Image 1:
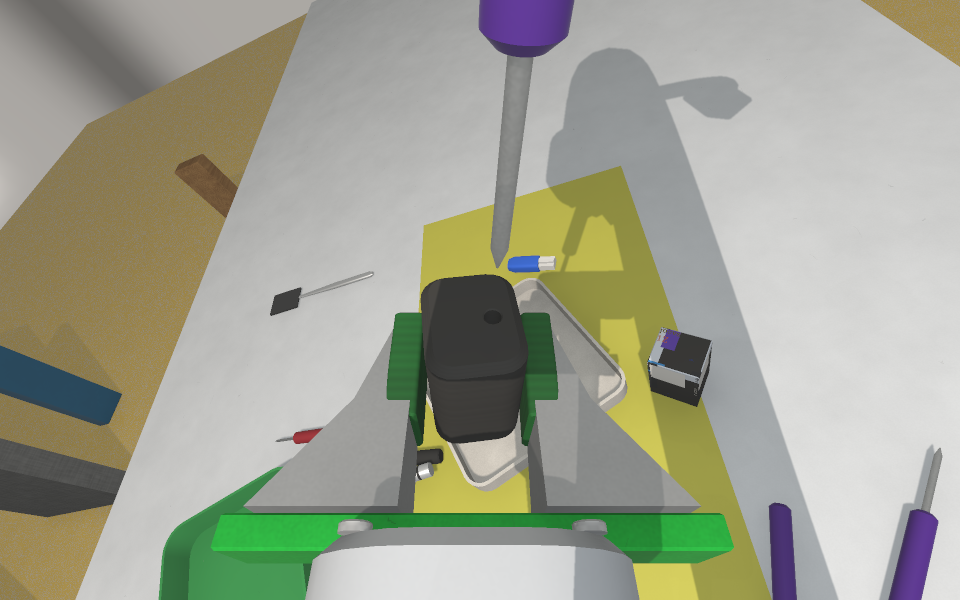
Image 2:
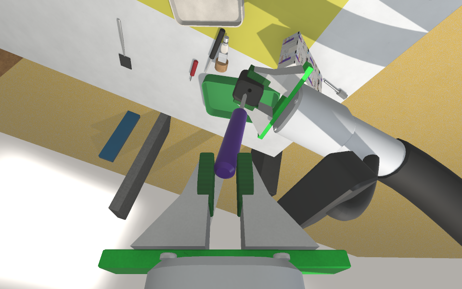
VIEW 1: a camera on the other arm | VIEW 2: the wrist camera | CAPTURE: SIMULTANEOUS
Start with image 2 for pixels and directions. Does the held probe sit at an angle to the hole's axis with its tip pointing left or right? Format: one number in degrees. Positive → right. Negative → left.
-0.3
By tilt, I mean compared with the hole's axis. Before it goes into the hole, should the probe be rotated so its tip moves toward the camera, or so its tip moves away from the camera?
It should be rotated so its tip moves toward the camera.
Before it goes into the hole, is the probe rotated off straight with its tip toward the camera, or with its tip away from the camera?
It's rotated with its tip away from the camera.
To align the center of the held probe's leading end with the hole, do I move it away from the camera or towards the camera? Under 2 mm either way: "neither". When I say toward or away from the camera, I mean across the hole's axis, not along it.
neither
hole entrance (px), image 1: x=492, y=316
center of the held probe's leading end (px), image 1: x=497, y=267
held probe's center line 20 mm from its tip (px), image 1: x=507, y=178
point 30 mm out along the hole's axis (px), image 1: x=498, y=198
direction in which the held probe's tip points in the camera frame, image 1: [-0.03, 0.65, 0.76]
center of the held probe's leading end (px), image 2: x=245, y=93
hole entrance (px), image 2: x=249, y=90
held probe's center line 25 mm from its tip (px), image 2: x=242, y=105
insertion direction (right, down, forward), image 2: [0.19, -0.59, 0.79]
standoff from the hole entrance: 12 mm
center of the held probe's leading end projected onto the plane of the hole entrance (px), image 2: x=247, y=88
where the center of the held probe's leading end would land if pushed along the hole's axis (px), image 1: x=495, y=305
